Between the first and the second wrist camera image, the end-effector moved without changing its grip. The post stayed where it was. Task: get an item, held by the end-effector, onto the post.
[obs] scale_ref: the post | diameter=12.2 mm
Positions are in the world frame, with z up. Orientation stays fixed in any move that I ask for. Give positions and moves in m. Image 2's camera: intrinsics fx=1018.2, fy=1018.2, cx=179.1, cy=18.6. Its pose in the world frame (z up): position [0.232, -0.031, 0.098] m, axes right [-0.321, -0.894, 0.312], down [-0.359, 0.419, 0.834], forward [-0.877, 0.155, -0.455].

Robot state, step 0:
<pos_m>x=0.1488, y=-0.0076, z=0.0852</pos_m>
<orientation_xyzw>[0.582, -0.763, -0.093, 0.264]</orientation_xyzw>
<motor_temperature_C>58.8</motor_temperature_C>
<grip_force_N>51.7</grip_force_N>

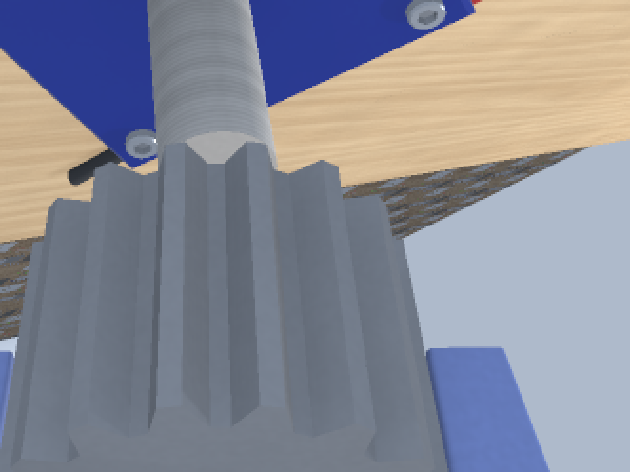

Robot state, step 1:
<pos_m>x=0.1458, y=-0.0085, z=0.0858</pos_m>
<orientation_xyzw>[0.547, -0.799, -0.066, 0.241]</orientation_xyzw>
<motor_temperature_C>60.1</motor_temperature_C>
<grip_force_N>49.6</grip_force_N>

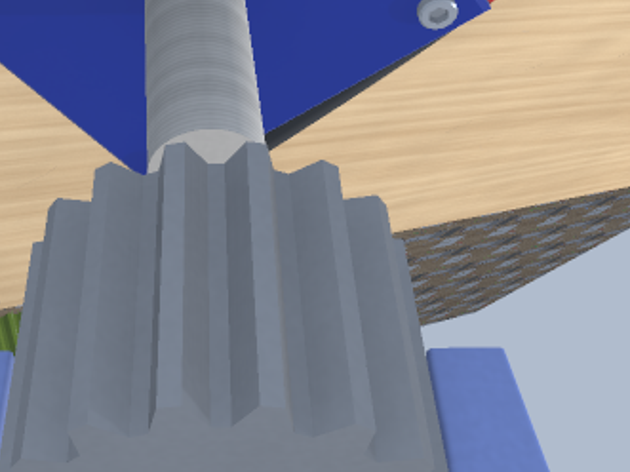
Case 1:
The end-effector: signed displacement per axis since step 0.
x=-0.0030, y=-0.0009, z=0.0006

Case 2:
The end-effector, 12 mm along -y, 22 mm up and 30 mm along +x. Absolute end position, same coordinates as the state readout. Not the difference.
x=0.1758, y=-0.0205, z=0.1078

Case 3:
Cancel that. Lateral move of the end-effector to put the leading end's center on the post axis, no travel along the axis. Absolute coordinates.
x=0.1458, y=-0.0084, z=0.0858
